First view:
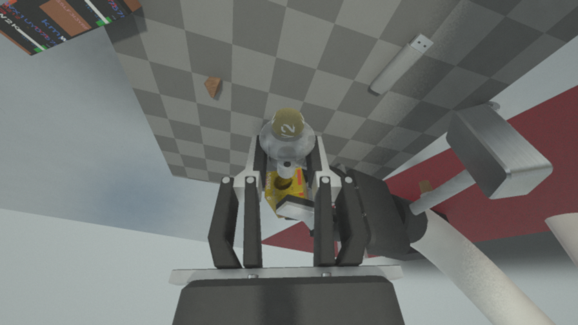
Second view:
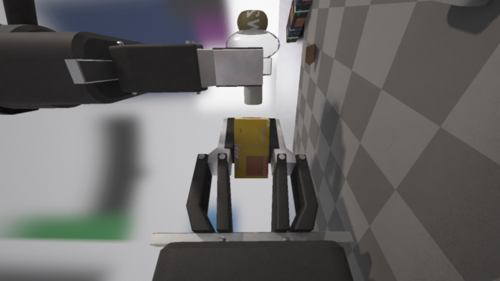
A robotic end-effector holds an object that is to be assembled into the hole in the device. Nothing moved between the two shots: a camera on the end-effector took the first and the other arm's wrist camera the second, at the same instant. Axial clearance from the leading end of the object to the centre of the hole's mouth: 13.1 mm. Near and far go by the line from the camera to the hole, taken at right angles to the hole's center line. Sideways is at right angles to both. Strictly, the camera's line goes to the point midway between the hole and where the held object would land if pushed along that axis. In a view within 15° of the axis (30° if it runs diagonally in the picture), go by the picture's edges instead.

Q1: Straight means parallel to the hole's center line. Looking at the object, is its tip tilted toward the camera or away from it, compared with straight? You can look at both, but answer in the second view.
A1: away
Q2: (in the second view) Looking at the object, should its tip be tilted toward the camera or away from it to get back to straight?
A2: toward
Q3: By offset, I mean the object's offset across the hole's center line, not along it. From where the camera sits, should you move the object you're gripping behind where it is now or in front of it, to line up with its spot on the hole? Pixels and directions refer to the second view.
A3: Behind
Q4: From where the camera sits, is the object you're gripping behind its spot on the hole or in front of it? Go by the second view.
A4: In front
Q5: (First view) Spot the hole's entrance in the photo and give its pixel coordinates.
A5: (282, 181)
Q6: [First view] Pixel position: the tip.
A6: (286, 171)
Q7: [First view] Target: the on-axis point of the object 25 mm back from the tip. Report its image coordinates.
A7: (286, 154)
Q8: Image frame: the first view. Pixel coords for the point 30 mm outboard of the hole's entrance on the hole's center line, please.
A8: (274, 162)
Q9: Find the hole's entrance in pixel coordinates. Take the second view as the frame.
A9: (251, 117)
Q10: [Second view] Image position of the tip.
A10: (253, 103)
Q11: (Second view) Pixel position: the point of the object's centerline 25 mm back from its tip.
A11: (253, 72)
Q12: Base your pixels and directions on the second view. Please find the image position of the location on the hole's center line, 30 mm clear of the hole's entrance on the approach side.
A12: (251, 84)
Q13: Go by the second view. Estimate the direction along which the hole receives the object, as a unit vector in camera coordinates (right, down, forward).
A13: [-0.01, 0.99, 0.16]
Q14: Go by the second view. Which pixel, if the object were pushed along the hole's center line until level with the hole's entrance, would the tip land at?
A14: (253, 118)
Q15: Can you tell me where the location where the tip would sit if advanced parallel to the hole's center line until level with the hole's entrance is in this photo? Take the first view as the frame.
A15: (289, 179)
